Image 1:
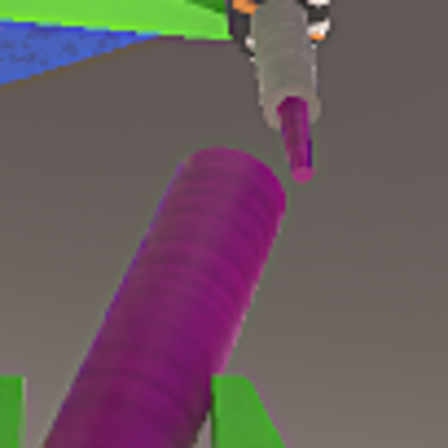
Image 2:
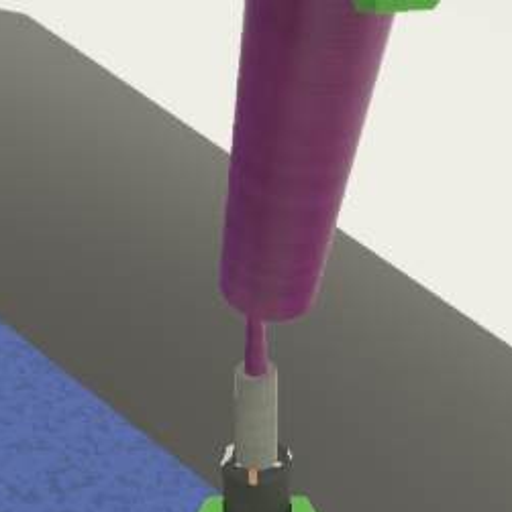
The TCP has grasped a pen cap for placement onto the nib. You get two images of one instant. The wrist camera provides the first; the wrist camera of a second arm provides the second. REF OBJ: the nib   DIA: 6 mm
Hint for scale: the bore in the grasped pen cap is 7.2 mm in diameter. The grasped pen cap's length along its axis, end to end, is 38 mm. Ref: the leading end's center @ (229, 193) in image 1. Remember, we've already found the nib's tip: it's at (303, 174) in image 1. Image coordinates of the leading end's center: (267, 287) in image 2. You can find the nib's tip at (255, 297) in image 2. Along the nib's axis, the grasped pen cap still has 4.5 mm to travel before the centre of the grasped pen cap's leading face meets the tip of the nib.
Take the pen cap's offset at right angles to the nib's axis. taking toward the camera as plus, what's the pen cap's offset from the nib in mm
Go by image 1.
+3 mm
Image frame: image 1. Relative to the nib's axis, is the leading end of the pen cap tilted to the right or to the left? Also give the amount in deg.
right, 18.6°
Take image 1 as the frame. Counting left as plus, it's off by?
7 mm
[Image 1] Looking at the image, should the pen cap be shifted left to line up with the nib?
No
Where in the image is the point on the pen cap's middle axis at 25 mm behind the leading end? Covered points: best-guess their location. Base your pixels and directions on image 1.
(139, 400)
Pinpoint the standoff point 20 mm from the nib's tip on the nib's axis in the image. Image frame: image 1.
(329, 334)
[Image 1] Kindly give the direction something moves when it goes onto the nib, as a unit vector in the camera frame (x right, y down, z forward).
[0.00, -0.73, 0.68]
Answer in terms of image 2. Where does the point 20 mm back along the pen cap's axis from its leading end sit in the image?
(306, 75)
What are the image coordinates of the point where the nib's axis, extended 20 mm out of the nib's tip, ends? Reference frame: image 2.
(253, 95)
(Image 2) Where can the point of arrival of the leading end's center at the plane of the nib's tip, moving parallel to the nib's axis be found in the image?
(267, 327)
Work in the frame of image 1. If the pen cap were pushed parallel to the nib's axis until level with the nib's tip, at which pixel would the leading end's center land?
(226, 161)
